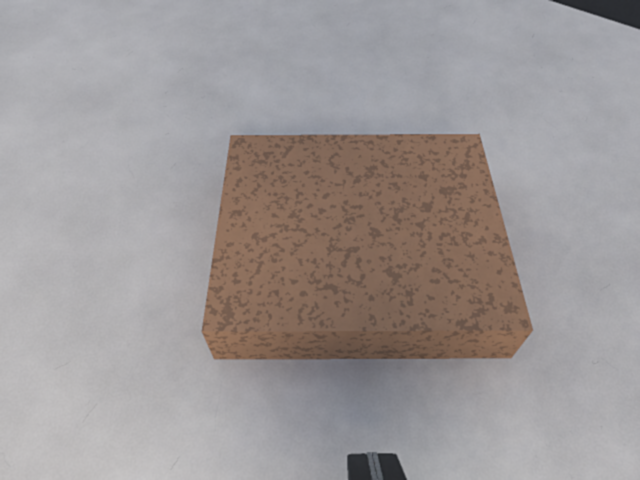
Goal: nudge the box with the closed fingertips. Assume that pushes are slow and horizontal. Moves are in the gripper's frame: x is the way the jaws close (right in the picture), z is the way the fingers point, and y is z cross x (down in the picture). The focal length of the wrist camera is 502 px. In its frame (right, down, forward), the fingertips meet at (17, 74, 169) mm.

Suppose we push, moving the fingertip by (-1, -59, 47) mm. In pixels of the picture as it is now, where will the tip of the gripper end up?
(357, 268)

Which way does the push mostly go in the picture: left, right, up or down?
up

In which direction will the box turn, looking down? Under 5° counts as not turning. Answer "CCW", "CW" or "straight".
straight
